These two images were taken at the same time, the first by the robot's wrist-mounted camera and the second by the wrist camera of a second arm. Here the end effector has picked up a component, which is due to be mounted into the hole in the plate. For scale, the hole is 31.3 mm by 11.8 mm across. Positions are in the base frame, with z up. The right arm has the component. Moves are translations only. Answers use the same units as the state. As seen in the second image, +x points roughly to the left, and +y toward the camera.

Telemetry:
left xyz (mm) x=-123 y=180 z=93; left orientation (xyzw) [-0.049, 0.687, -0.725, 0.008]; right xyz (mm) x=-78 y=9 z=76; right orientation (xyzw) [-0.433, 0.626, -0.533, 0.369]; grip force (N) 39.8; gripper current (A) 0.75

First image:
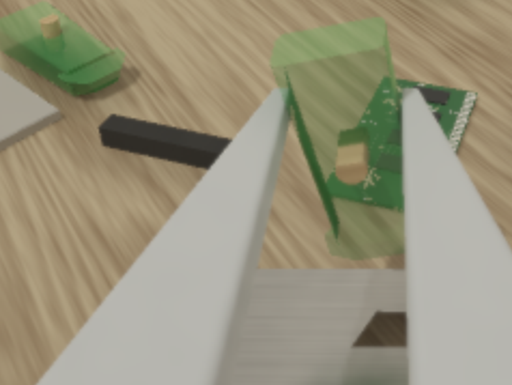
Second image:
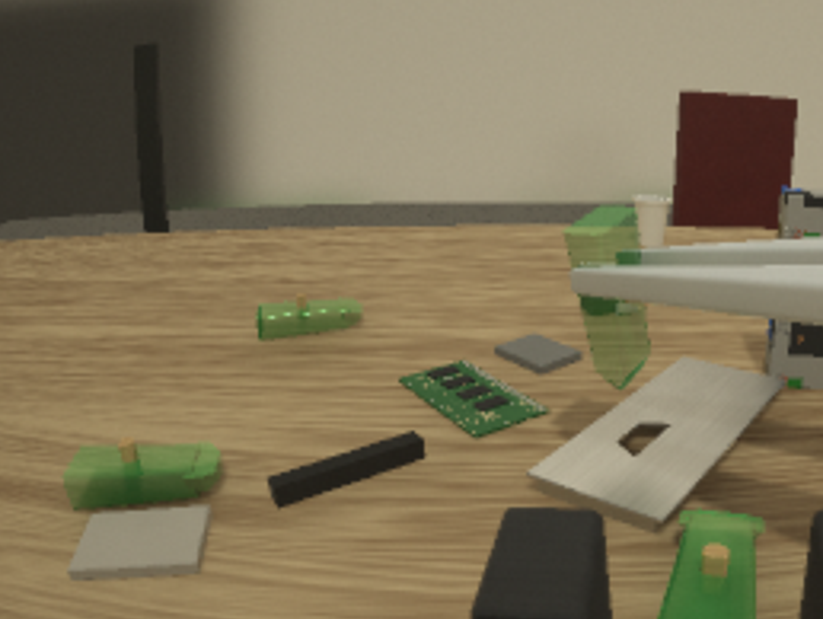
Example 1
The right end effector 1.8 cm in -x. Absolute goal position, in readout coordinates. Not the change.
x=-96 y=9 z=76
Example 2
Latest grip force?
39.8 N
